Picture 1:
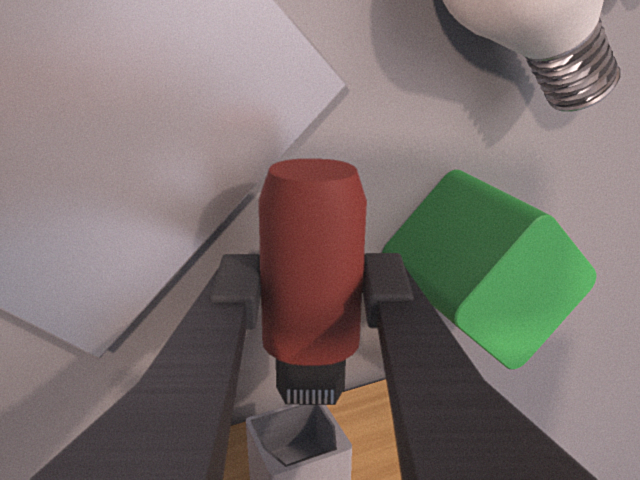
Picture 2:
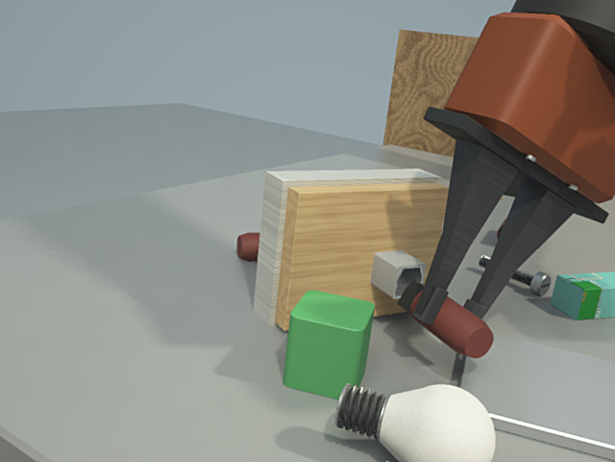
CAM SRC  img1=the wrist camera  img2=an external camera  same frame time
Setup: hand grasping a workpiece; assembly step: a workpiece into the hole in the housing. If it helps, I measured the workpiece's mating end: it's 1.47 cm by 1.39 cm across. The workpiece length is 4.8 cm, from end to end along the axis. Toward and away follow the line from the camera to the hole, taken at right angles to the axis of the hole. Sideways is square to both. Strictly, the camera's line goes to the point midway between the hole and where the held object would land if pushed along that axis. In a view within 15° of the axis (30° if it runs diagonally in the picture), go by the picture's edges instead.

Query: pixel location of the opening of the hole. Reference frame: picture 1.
(297, 432)

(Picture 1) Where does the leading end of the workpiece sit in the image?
(310, 384)

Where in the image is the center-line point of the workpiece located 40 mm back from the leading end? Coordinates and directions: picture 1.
(312, 210)

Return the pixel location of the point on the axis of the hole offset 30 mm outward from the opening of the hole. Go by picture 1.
(295, 316)

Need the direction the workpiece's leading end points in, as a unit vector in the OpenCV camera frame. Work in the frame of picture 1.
[-0.01, 0.92, 0.40]

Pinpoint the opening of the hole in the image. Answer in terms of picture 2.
(409, 281)

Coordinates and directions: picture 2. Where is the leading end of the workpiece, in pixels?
(413, 295)

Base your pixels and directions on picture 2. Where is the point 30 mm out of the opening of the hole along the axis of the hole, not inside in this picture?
(449, 305)

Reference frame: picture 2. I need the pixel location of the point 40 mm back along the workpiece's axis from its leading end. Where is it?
(467, 334)

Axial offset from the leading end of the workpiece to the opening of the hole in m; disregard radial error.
0.0094 m

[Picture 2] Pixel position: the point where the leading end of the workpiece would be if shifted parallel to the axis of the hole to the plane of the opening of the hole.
(401, 287)

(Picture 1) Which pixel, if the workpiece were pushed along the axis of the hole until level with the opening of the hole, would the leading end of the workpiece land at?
(310, 417)

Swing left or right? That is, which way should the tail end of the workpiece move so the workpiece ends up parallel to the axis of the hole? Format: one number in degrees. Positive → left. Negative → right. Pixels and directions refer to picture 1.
1

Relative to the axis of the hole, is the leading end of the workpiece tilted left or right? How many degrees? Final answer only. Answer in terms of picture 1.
Left, 1 deg

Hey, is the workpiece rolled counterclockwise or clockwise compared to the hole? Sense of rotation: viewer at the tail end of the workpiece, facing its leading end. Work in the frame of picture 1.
Clockwise

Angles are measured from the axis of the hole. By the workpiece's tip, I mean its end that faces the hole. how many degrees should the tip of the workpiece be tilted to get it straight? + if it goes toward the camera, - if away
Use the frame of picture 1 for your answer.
-3°

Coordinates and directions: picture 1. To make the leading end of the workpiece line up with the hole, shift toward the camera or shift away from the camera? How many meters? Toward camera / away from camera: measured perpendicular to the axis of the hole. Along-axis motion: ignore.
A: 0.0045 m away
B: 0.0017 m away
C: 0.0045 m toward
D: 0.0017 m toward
C

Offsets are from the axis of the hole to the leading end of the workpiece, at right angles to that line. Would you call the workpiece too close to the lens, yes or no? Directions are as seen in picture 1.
No
